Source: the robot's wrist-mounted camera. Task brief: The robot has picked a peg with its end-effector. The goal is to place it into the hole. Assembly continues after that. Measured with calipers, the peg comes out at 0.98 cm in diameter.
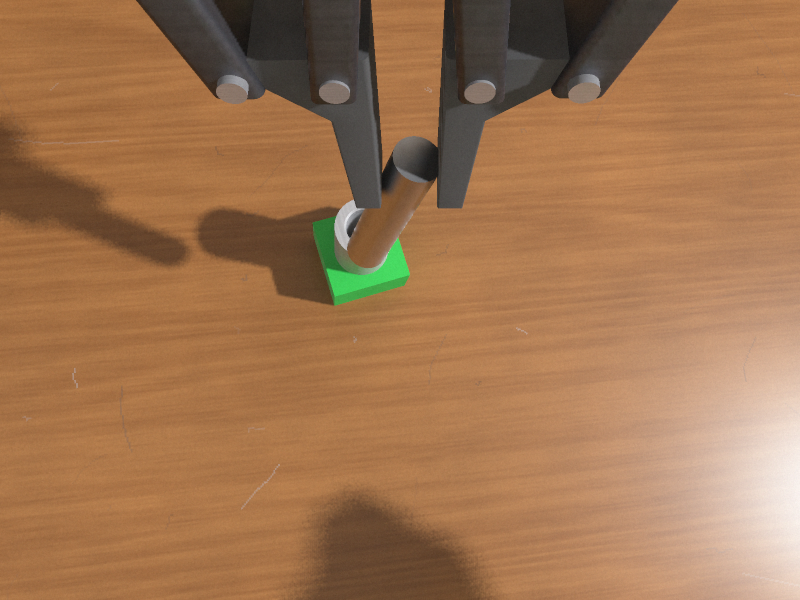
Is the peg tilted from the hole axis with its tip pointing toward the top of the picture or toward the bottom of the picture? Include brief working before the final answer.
Tip at (366, 249)
30 mm back along its center line: (397, 195)
If it were straight, that would be at (373, 215)
The difference has a component of 21.0 px toward the top of the picture
At about 4.64 px/mm, that's 21.0 / 4.64 = 4.5 mm
Its tail end leans asin(4.5 / 30) = 9° that way, so its tip points toward the bottom of the picture
So: down

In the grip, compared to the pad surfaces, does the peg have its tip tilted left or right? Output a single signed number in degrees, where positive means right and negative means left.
-16

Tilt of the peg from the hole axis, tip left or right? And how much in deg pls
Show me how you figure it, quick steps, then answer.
Tip at (366, 249)
30 mm back along its center line: (397, 195)
If it were straight, that would be at (373, 215)
The difference has a component of 23.7 px right
At about 4.81 px/mm, that's 23.7 / 4.81 = 4.9 mm
Its tail end leans asin(4.9 / 30) = 9° that way, so its tip points left
So: 9° left

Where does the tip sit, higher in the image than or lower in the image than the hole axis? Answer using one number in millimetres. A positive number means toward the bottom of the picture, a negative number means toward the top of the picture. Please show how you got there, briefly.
Tip at (366, 249), hole at (365, 227)
Gap along the axis ≈ 14.1 mm
Pushed straight in, it lands at (363, 262)
Its miss has a component of 35.3 px toward the bottom of the picture
Scale that way ≈ 3.59 px/mm
Offset = 35.3 / 3.59 = 9.8 mm
So: +9.8
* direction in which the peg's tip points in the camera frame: [-0.26, 0.31, 0.92]
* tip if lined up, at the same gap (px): (367, 211)
